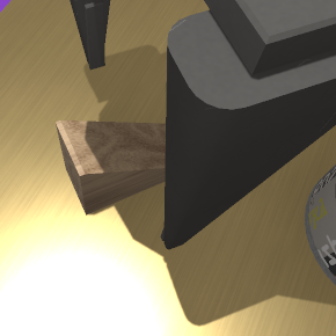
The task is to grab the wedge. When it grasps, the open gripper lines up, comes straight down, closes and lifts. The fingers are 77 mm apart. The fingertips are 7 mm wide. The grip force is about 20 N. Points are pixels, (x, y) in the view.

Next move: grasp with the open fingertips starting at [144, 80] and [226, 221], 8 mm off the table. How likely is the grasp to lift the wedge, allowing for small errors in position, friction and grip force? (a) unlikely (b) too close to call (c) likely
a
